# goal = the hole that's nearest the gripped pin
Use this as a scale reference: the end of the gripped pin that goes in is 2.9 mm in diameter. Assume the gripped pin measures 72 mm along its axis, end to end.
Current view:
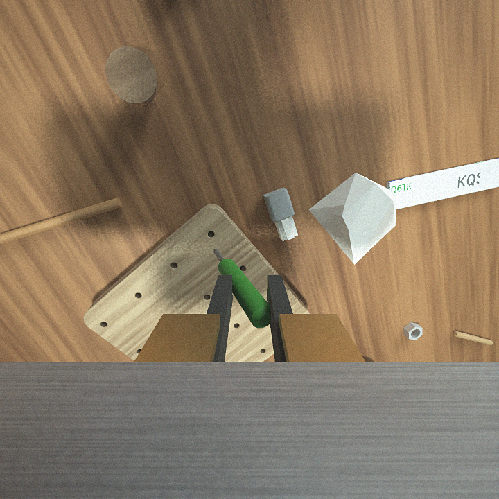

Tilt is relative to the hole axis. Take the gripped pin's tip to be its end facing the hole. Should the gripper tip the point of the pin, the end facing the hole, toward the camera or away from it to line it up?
Away from it
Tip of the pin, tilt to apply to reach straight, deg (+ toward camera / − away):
-2.4°
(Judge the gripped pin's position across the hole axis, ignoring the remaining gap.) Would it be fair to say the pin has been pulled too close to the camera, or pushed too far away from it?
pushed
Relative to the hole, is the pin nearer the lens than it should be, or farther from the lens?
Farther
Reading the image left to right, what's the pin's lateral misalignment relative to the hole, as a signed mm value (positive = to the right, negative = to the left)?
+2 mm
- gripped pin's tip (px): [214, 249]
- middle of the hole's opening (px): [211, 234]
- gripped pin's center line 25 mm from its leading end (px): [226, 266]
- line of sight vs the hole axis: 14.9 degrees
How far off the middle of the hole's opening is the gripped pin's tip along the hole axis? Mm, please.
Can't tell exactly from nearly end-on: about 8 to 25 mm. A side view would settle it.
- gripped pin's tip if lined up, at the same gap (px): [211, 240]
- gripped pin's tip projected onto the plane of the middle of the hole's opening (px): [214, 243]
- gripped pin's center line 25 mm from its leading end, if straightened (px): [214, 265]
